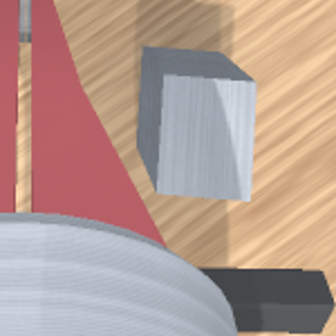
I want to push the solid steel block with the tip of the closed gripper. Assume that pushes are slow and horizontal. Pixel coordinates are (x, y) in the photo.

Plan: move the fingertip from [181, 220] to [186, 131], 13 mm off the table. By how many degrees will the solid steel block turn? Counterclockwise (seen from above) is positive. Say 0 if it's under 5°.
0
